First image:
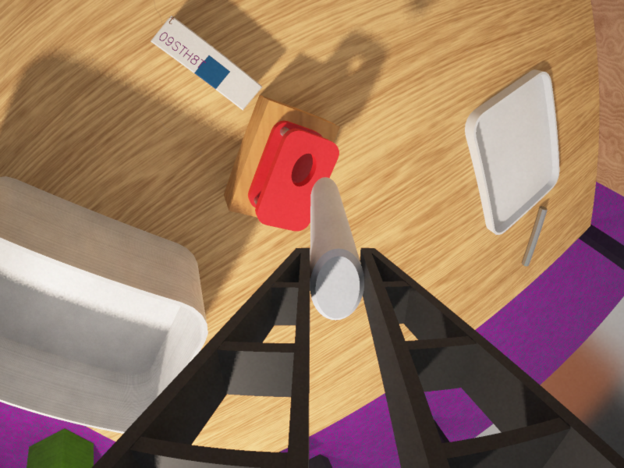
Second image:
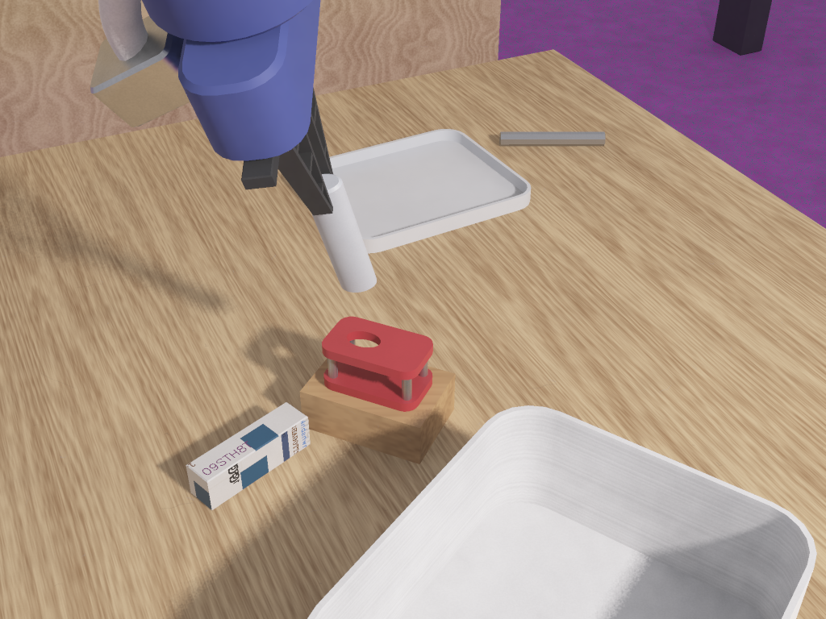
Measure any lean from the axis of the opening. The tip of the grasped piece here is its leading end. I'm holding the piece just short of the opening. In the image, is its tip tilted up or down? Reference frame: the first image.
Down
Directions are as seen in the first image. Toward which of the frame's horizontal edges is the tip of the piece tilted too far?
Toward the bottom edge
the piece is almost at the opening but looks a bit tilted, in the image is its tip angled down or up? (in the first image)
its tip is angled down.
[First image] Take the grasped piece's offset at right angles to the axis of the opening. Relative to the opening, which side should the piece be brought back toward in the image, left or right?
Right
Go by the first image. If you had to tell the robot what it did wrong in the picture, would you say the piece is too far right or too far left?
I'd say it's too far left.
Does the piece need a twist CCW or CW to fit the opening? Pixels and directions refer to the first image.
It needs a 22° twist CW.
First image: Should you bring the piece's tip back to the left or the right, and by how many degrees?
The left, 20°
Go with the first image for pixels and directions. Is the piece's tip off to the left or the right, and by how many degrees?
The right, 20°
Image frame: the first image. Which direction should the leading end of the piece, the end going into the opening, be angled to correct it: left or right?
left
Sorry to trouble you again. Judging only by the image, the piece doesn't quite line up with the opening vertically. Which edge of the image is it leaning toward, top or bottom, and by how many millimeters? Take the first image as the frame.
Top, 1.0 mm
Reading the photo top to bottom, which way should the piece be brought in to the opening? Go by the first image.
Toward the bottom
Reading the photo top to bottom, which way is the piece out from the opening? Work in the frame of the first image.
Toward the top
